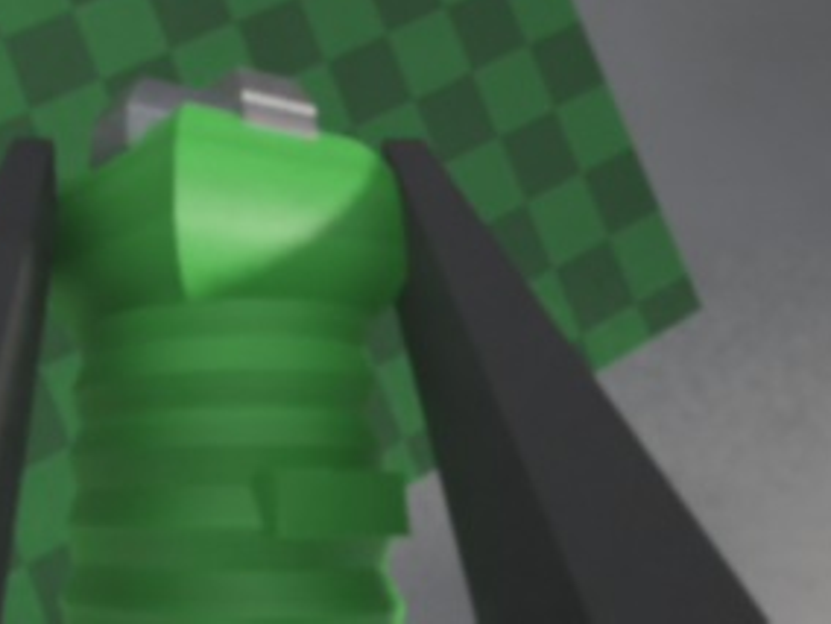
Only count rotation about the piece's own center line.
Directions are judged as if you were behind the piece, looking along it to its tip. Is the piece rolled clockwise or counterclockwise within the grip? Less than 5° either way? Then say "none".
clockwise
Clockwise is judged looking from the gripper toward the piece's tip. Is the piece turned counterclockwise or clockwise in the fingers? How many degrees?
30° clockwise
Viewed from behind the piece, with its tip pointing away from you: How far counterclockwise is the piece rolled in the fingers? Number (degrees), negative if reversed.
-30
